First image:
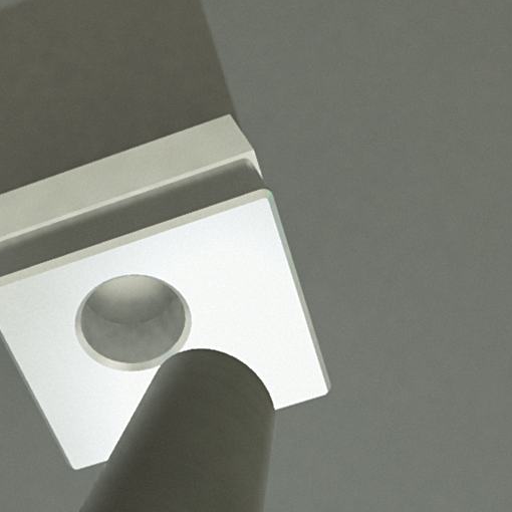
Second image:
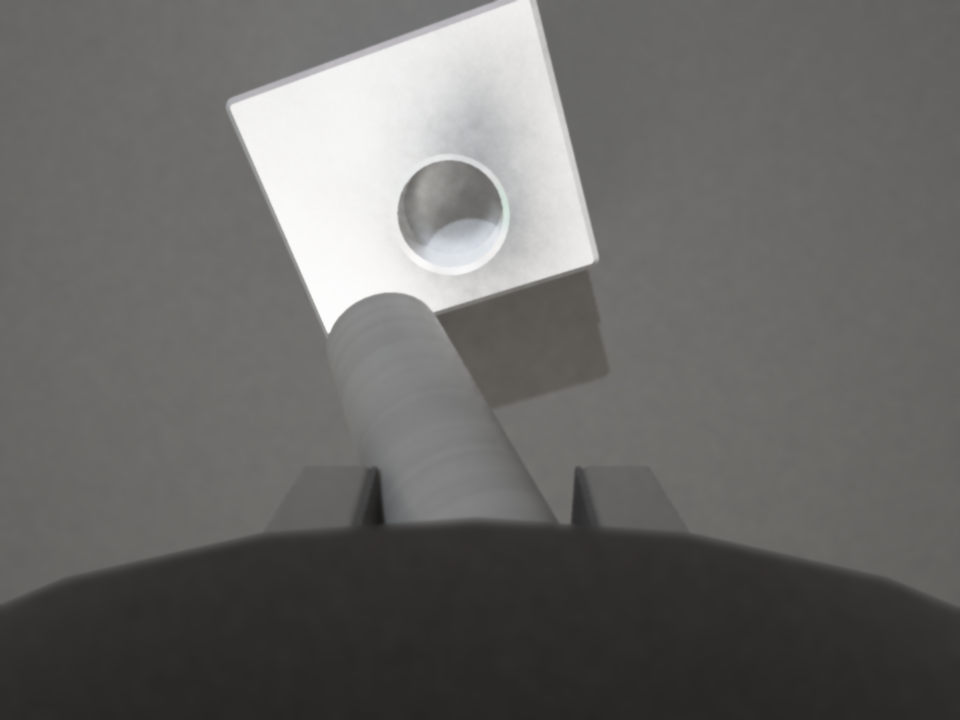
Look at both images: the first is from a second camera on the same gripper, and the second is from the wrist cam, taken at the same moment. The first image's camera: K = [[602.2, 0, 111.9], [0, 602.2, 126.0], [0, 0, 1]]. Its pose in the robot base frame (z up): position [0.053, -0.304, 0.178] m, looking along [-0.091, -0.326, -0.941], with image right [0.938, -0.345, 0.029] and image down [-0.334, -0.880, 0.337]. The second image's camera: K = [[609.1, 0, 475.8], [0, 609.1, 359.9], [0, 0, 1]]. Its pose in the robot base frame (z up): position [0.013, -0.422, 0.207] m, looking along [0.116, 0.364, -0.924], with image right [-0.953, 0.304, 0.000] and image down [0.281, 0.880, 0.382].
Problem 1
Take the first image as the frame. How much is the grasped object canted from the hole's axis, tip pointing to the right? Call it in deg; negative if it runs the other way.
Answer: 19
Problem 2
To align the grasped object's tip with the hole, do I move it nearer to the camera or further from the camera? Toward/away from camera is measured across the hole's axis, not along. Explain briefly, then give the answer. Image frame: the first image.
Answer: Tip at [210, 409], hole at [133, 324]
Gap along the axis ≈ 45.5 mm
Pushed straight in, it lands at [176, 265]
Its miss has a component of 52.0 px nearer to the camera
Scale that way ≈ 3.37 px/mm
Offset = 52.0 / 3.37 = 15.4 mm
Answer: Further
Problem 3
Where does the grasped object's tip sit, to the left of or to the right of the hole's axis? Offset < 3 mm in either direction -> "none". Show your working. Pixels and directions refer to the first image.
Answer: Tip at [210, 409], hole at [133, 324]
Gap along the axis ≈ 45.5 mm
Pushed straight in, it lands at [176, 265]
Its miss has a component of 51.9 px to the right
Scale that way ≈ 3.99 px/mm
Offset = 51.9 / 3.99 = 13.0 mm
Answer: Right
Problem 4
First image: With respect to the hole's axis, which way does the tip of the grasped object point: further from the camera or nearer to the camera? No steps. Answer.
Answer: Further
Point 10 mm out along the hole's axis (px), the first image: [136, 351]
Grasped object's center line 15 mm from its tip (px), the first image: [192, 463]
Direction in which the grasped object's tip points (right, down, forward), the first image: [0.34, -0.10, 0.94]
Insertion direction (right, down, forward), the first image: [-0.03, -0.34, 0.94]
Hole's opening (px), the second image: [450, 216]
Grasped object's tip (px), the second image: [384, 342]
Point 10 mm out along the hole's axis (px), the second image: [448, 223]
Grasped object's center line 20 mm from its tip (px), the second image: [412, 406]
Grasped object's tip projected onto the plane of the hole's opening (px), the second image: [408, 281]
